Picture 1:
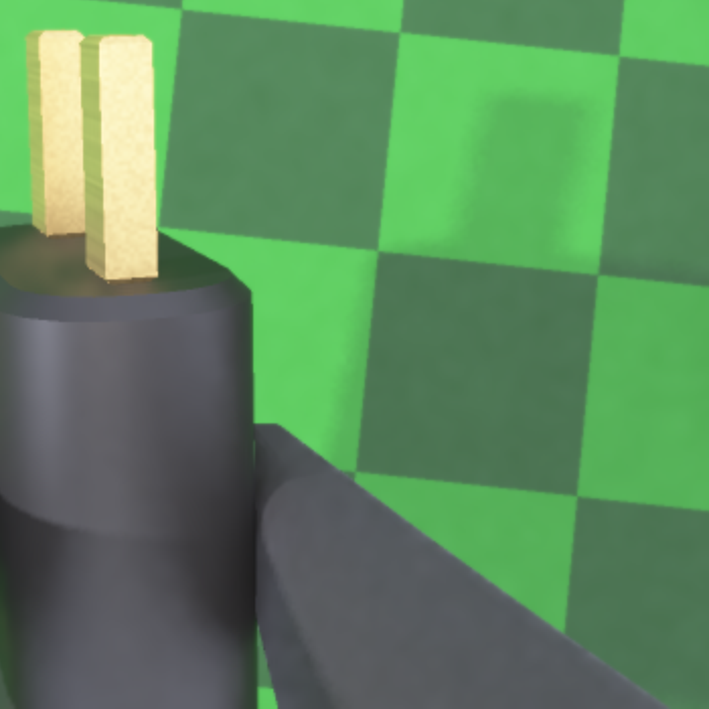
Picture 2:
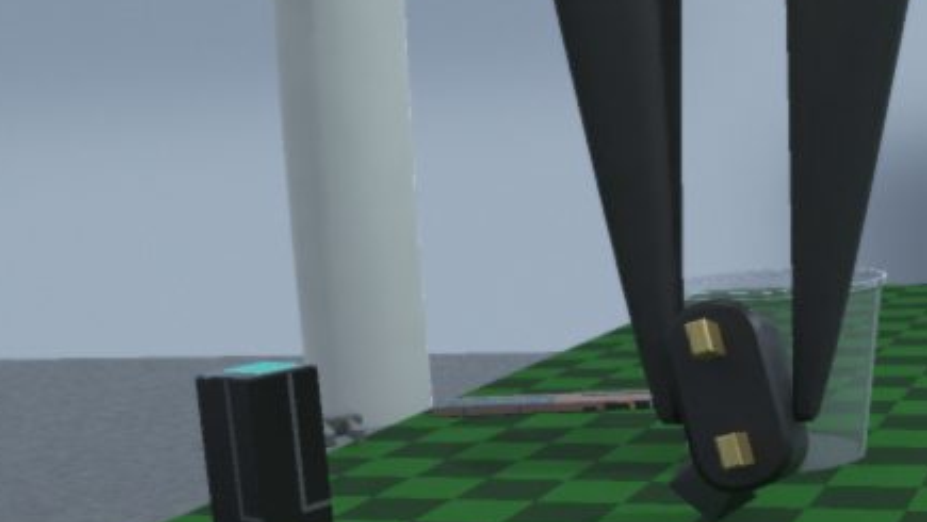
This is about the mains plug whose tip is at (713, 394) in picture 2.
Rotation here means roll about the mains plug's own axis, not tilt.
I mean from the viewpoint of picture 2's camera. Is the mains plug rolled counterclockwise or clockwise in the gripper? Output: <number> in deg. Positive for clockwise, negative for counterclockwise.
-14
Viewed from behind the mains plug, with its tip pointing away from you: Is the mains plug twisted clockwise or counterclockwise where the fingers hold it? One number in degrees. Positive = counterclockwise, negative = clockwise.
-14
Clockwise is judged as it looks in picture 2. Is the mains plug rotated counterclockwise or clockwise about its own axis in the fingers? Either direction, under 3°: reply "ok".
counterclockwise
